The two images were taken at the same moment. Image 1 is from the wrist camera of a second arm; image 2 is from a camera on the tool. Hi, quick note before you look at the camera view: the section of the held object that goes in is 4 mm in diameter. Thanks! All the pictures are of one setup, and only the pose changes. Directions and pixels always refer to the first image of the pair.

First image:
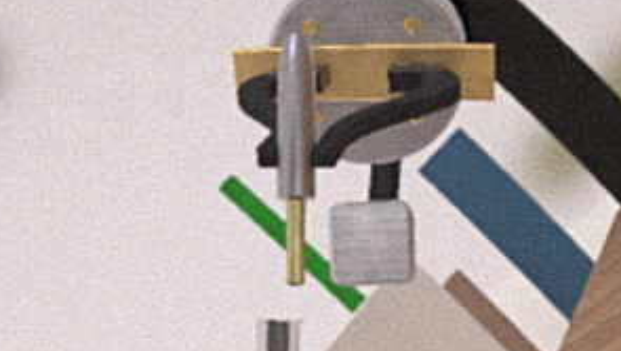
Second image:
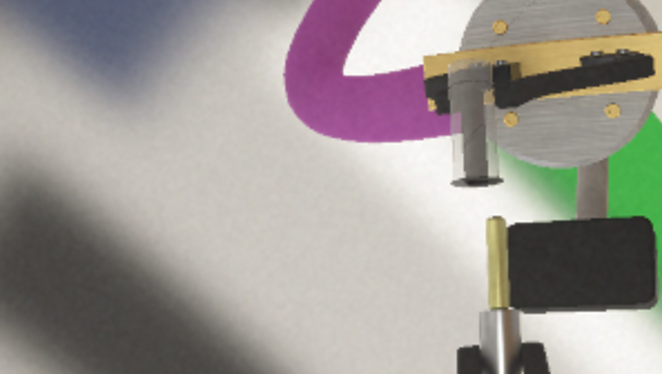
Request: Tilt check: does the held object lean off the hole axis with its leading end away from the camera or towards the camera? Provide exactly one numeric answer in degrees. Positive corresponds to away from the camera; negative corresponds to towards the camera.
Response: 0
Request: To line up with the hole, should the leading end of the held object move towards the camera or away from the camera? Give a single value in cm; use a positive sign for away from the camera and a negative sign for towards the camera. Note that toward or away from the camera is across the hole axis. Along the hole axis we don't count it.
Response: +0.04
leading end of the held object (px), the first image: (295, 285)
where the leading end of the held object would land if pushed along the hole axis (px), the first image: (294, 320)
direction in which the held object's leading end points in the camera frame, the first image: [-0.01, 1.00, 0.07]

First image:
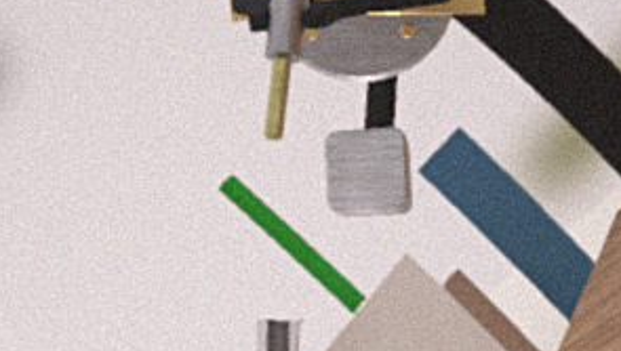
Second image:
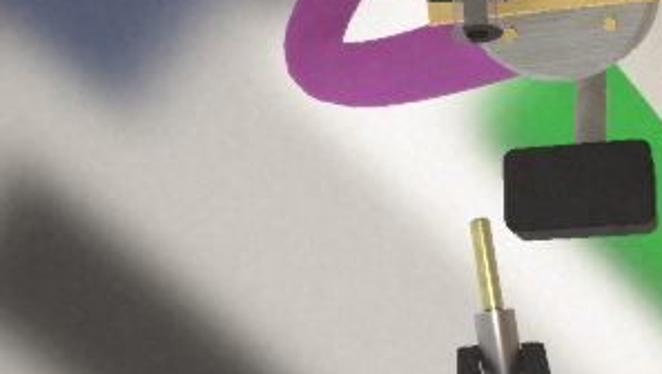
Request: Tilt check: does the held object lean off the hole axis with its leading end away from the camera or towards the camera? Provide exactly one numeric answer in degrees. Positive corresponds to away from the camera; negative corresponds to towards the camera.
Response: +1
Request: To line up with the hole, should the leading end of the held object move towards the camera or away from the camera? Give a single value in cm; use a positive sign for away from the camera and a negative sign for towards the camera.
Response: +0.12
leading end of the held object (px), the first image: (272, 139)
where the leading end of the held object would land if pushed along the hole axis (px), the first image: (267, 320)
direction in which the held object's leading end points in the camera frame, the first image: [-0.12, 0.99, 0.09]

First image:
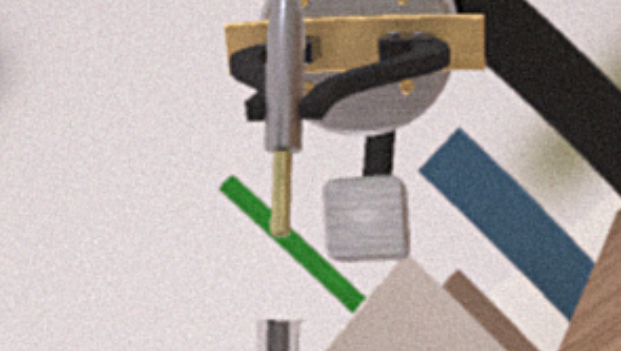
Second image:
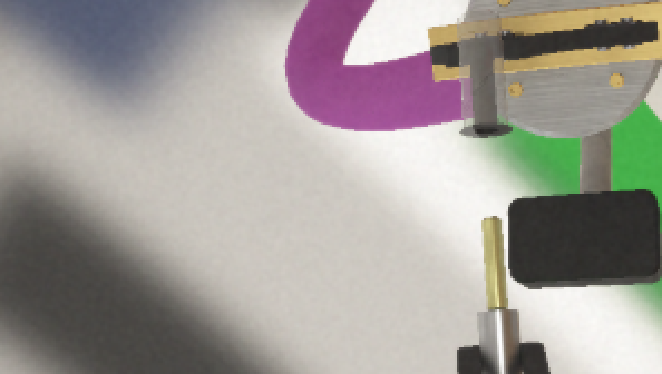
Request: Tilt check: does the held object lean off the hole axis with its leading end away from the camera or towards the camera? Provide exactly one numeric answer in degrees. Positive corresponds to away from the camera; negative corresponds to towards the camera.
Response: 0
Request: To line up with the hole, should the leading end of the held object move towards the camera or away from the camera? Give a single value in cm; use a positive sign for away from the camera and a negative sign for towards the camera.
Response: +0.02
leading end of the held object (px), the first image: (280, 236)
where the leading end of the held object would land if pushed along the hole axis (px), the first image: (277, 320)
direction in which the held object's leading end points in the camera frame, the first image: [-0.03, 1.00, 0.07]

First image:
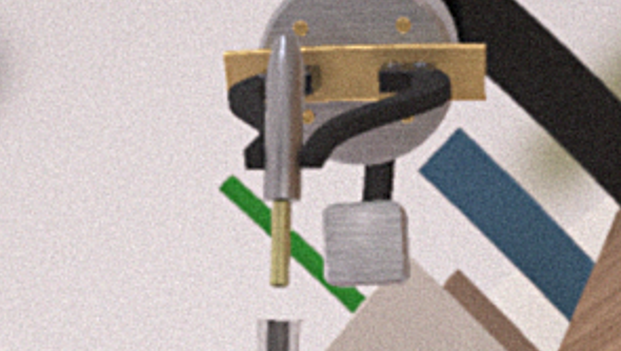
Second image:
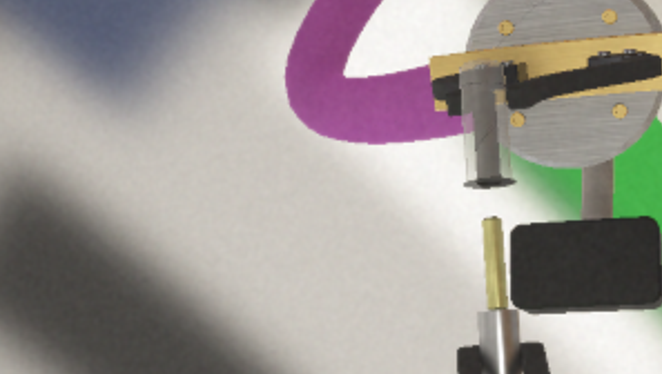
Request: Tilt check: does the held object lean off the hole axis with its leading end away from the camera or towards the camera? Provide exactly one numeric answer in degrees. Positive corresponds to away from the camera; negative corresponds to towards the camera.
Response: 0
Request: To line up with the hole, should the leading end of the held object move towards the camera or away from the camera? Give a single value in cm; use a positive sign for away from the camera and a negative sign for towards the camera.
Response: +0.02
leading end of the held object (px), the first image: (279, 287)
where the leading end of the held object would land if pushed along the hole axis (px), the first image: (278, 320)
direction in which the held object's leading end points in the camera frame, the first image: [-0.03, 1.00, 0.07]

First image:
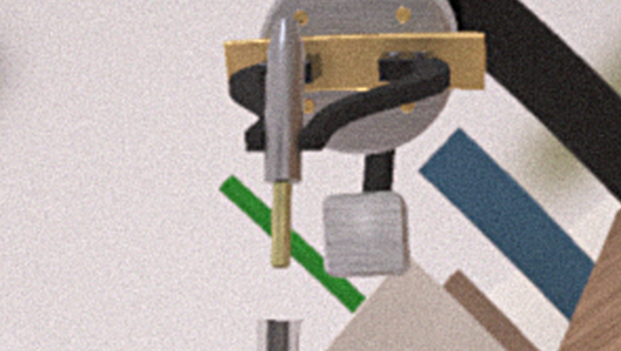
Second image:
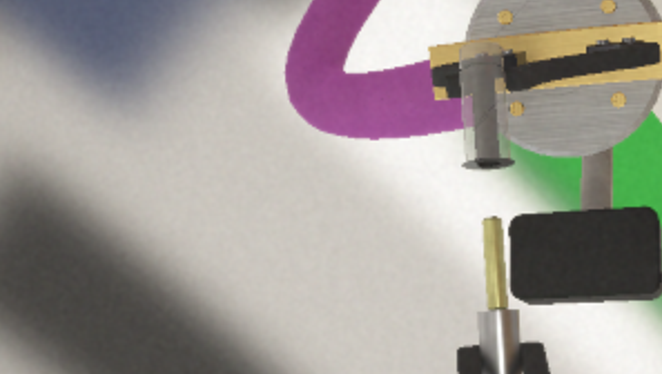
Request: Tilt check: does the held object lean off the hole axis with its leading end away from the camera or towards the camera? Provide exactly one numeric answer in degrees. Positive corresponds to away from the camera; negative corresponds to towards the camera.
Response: 0
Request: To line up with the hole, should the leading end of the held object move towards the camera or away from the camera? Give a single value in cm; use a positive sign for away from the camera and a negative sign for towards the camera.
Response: 0.00
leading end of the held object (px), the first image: (280, 268)
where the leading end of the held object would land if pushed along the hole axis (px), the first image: (278, 320)
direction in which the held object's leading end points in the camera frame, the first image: [-0.03, 1.00, 0.07]
